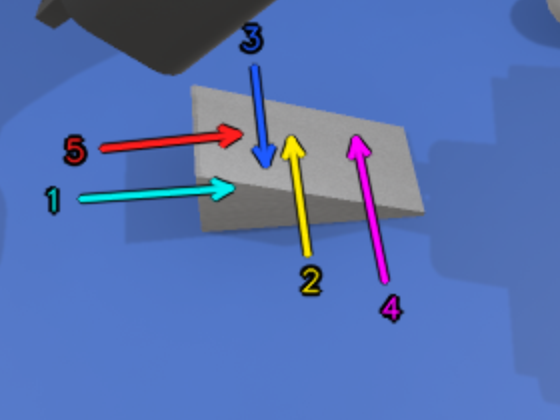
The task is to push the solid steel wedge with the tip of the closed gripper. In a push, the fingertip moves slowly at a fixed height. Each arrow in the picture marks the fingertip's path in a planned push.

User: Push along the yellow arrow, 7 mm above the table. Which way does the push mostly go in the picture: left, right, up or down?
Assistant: up

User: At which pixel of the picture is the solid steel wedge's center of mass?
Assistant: (276, 163)

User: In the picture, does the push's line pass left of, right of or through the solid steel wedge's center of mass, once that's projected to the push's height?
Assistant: Right of it

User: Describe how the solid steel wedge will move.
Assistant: It slides, and turns counterclockwise by about 50° (seen from above).
